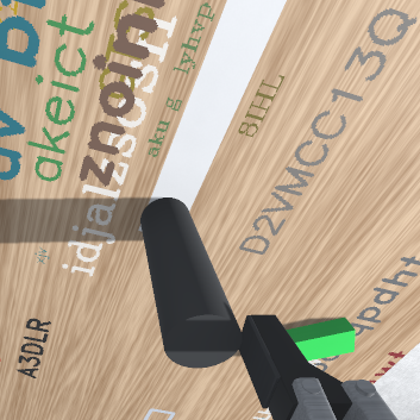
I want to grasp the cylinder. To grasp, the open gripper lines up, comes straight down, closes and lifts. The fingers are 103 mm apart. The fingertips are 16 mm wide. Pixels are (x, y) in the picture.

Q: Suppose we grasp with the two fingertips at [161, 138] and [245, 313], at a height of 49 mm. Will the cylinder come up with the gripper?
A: No
